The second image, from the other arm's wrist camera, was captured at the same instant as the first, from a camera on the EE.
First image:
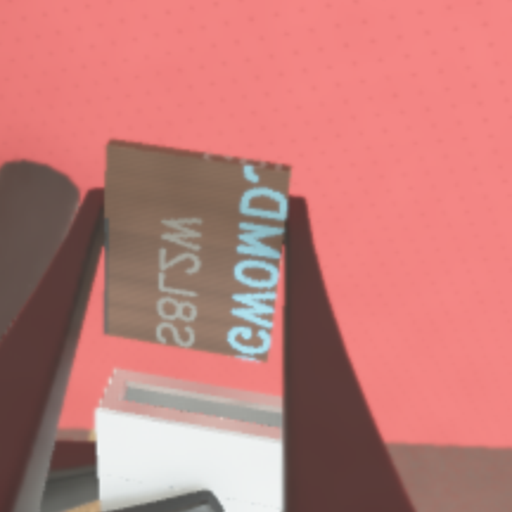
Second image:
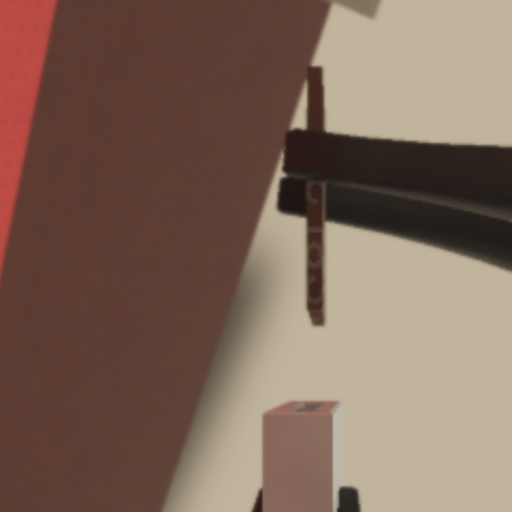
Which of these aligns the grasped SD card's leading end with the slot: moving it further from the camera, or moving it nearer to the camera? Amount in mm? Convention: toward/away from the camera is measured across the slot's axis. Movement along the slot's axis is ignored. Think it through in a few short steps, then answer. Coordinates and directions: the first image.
The first image: leading end at (186, 344), slot at (202, 404)
The second image: leading end at (316, 318), slot at (307, 405)
Let g be the gap along the axis, d the offset away from the first image's camera, and s the offset to the right in the first image
s ≈ -2.6 mm
In the first image it looks 8.1 mm out along the axis: 0.69 g + 0.72 d + 0.01 s = 8.1
In the second image it looks 12.6 mm out along the axis: 1.0 g - 0.01 d + 0.05 s = 12.6
Solving: g = 12.7 mm, d = -0.9 mm
Answer: further, 0.9 mm
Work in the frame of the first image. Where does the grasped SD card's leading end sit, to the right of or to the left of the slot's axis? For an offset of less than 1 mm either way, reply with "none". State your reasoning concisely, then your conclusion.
Leading end at (186, 344), slot at (202, 404)
Gap along the axis ≈ 12.7 mm
Pushed straight in, it lands at (185, 409)
Its miss has a component of 17.3 px to the left
Scale that way ≈ 6.61 px/mm
Offset = 17.3 / 6.61 = 2.6 mm
Answer: left
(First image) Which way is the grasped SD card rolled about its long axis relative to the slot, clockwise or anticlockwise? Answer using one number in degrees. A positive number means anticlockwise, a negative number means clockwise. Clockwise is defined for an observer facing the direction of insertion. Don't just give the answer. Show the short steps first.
Across its leading end, its midline runs from (105, 331) to (268, 358)
Matched to the slot, that would run from (106, 328) to (267, 361)
So it's rolled about 2° anticlockwise
Answer: 2
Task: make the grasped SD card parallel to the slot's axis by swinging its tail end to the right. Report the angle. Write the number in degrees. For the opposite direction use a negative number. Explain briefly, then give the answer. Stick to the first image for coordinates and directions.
Leading end at (186, 344)
30 mm back along its center line: (197, 168)
If it were straight, that would be at (187, 166)
The difference has a component of 10.0 px to the right
At about 7.78 px/mm, that's 10.0 / 7.78 = 1.3 mm
Its tail end leans asin(1.3 / 30) = 2° that way, so its leading end points to the left
Answer: -2
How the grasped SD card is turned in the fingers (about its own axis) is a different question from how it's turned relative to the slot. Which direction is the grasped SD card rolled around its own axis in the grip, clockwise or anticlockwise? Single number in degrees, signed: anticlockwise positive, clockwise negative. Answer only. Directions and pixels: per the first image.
-6
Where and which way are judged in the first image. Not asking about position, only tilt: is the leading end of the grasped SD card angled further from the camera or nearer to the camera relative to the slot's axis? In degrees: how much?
further, 1 degree
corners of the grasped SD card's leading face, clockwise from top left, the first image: (107, 326), (269, 353), (267, 363), (103, 336)
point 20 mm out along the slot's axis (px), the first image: (205, 300)
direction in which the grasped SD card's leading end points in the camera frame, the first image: [-0.09, 0.89, 0.45]
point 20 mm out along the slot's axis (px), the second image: (307, 270)
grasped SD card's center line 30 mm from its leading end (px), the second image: (317, 114)
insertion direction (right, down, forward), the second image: [0.00, 1.00, 0.02]
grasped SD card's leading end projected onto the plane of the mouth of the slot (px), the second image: (317, 406)
